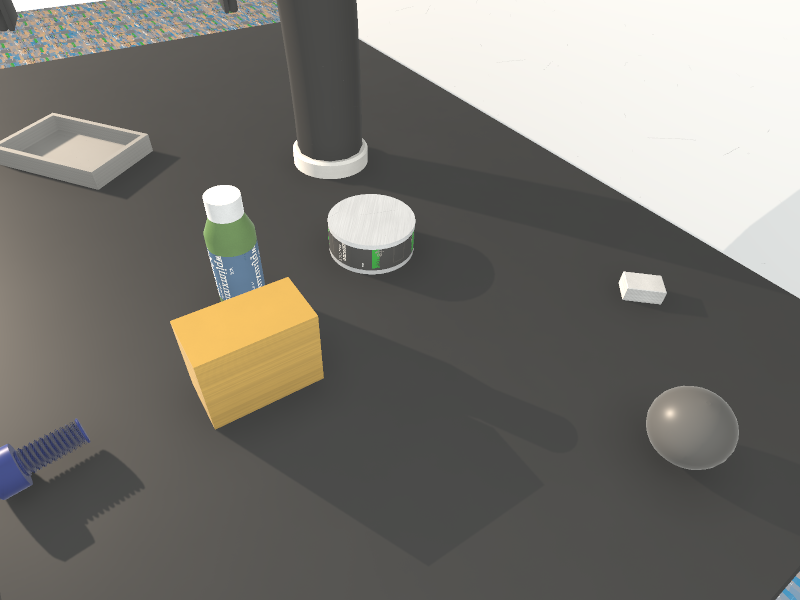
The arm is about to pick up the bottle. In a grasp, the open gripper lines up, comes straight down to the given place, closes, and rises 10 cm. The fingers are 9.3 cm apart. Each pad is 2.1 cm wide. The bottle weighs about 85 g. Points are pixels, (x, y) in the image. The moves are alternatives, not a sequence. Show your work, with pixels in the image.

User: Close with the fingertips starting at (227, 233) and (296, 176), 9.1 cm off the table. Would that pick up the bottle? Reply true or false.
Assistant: Way in: clear.
The fingers overlap it by 2.0 cm from their tips.
They only catch its edge, so the first finger pushes it aside.
Answer: false

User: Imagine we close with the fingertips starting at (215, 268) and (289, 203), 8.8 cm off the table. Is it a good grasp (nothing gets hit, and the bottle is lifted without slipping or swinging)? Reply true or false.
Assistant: Way in: clear.
Between the pads: nothing. They close 0.4 cm to the side of it.
Answer: false

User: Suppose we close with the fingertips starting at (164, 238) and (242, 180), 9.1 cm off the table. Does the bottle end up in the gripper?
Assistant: Way in: clear.
The fingers overlap it by 2.0 cm from their tips.
They meet a corner or a slope.
That's too steep for friction to hold.
Answer: No.

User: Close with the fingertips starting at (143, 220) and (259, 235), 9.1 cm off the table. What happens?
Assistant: Way in: clear.
The fingers overlap it by 2.0 cm from their tips.
They only catch its edge, so the first finger pushes it aside.
Answer: A finger catches its edge, and pushes it aside.

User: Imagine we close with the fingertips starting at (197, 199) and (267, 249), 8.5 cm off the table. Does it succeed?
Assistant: Way in: clear.
The fingers overlap it by 2.6 cm from their tips.
Width at the pads: 3.3 cm
Once gripped, the pads press on it about 25° from head-on.
Weight: about 85 g
Center of mass: (235, 257), 0.2 cm horizontally from the middle of where it's gripped
The pads can hold that.
Answer: Yes.

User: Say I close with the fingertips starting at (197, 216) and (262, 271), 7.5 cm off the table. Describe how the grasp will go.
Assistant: Way in: clear.
The fingers overlap it by 3.7 cm from their tips.
Width at the pads: 3.9 cm
Once gripped, the pads press on it head-on.
Weight: about 85 g
Center of mass: (235, 257), 0.7 cm horizontally from the middle of where it's gripped
The pads can hold that.
Answer: It's held firmly, and lifts cleanly.
